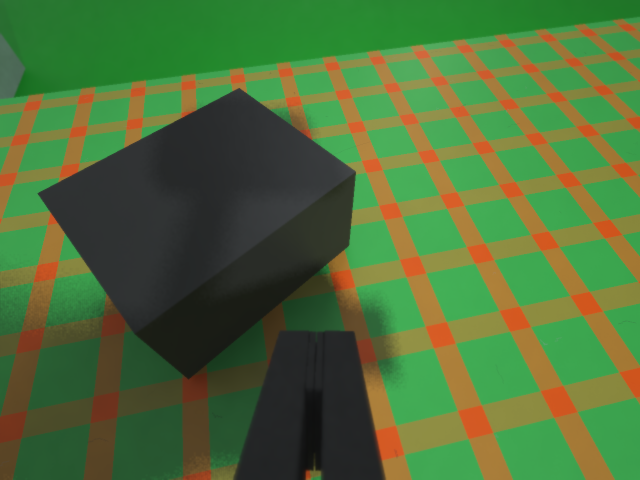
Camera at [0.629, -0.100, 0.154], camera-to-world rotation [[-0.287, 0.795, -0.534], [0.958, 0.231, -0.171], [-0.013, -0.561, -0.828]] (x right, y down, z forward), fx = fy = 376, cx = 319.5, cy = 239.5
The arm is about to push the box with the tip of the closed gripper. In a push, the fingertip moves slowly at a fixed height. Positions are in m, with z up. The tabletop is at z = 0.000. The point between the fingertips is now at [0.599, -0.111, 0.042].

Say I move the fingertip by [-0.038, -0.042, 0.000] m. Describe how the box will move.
It slides along with almost no turn.

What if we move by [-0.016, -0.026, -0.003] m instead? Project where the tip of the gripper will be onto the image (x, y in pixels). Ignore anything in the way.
[257, 300]
